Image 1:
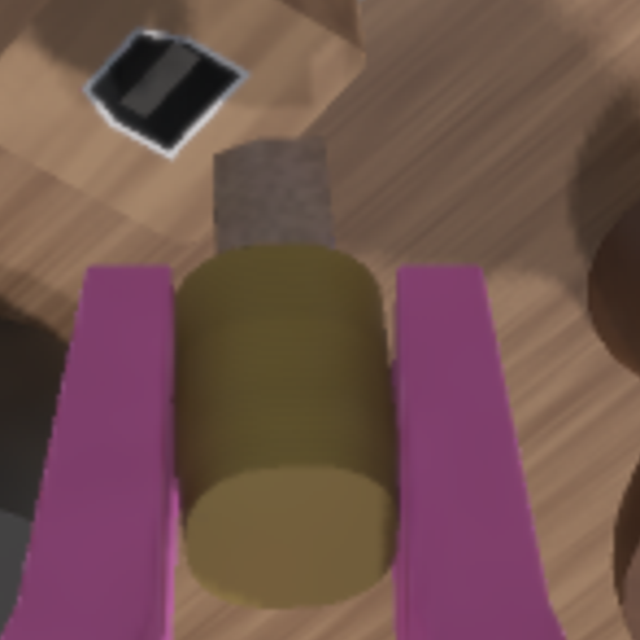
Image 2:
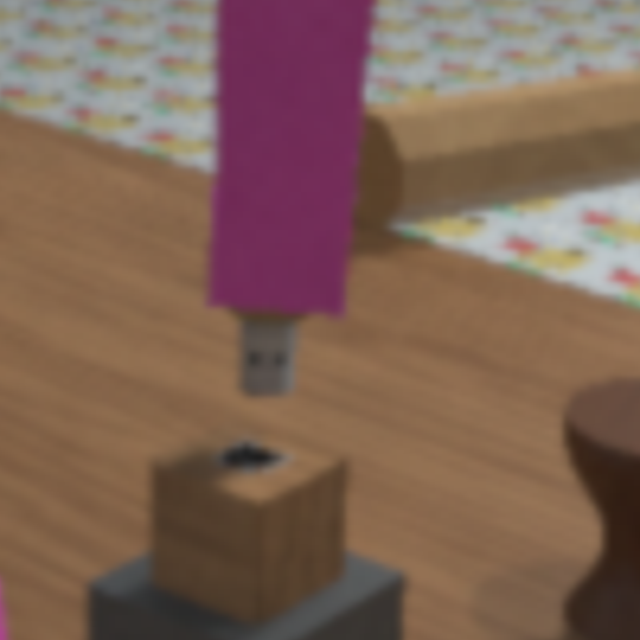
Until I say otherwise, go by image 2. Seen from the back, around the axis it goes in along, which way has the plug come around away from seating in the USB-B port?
Counterclockwise
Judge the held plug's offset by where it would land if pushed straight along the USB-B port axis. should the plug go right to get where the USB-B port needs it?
no
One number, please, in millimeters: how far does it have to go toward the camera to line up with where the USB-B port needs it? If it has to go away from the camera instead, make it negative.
+7.1 mm
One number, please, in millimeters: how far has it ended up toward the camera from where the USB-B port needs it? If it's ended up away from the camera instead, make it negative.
-7.1 mm
